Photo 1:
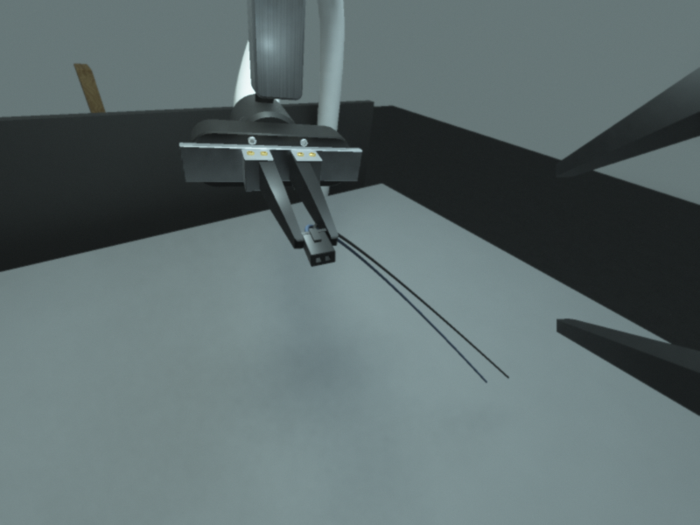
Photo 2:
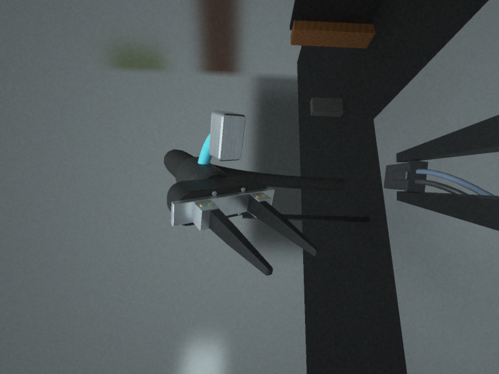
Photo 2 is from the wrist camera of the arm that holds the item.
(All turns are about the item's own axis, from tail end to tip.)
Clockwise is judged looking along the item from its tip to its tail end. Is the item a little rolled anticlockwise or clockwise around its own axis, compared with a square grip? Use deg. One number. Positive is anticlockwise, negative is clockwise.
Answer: 7
